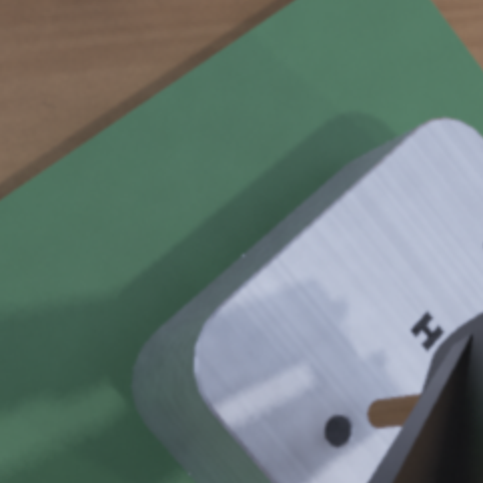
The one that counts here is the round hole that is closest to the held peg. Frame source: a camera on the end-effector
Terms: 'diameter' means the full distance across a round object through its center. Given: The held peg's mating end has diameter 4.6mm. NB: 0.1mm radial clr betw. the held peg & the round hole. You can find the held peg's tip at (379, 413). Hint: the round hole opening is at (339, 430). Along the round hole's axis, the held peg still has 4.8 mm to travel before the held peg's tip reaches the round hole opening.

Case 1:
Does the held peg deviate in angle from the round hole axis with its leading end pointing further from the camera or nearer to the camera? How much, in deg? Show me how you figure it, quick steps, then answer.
If it were straight, the held peg would be seen about 30° from end-on
It's seen about 33° from end-on
Its tail end leans 33 - 30 = 3° further from the camera, so its leading end points nearer to the camera
=> 3 deg nearer
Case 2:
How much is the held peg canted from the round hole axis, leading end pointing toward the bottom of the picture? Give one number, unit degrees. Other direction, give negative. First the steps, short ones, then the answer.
Leading end at (379, 413)
10 mm back along its center line: (414, 409)
If it were straight, that would be at (411, 408)
The difference has a component of 1.7 px toward the bottom of the picture
At about 6.69 px/mm, that's 1.7 / 6.69 = 0.3 mm
Its tail end leans asin(0.3 / 10) = 2° that way, so its leading end points toward the top of the picture
=> -2
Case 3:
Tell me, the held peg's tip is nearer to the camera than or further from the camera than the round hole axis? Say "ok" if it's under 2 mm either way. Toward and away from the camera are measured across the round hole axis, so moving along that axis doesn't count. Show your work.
Leading end at (379, 413), round hole at (339, 430)
Gap along the axis ≈ 4.8 mm
Pushed straight in, it lands at (364, 416)
Its miss has a component of 26.7 px further from the camera
Scale that way ≈ 5.53 px/mm
Offset = 26.7 / 5.53 = 4.8 mm
=> further
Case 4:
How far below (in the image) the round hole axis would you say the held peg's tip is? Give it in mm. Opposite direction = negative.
-1.5
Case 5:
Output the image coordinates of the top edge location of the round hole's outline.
(337, 414)
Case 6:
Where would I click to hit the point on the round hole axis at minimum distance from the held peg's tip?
(353, 428)
